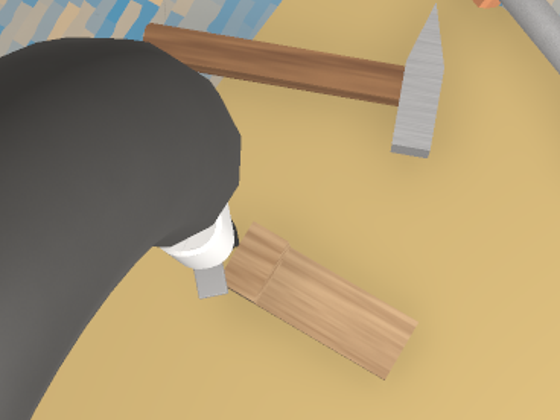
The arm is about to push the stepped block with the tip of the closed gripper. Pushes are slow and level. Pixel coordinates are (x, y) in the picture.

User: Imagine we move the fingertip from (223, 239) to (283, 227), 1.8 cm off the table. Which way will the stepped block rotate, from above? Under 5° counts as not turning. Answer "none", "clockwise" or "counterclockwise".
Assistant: clockwise
